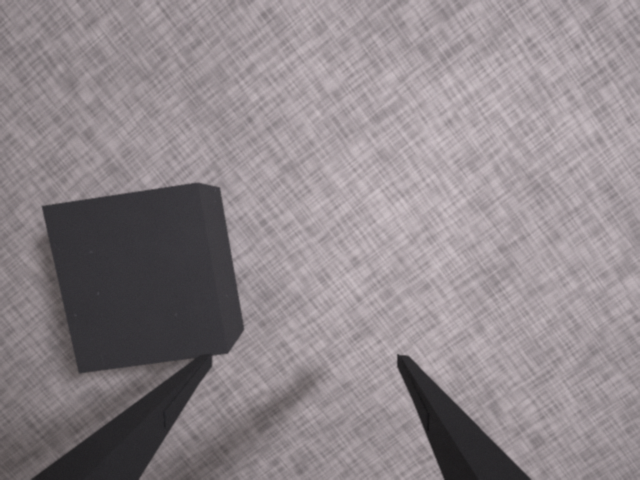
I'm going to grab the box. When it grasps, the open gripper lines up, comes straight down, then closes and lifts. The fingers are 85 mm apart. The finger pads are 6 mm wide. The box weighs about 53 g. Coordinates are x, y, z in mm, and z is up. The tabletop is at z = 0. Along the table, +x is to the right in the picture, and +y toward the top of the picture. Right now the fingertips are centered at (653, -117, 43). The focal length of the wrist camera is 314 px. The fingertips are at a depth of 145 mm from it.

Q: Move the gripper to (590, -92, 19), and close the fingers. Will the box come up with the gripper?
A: No

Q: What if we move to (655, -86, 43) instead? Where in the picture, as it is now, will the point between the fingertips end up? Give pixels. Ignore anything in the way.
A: (307, 294)
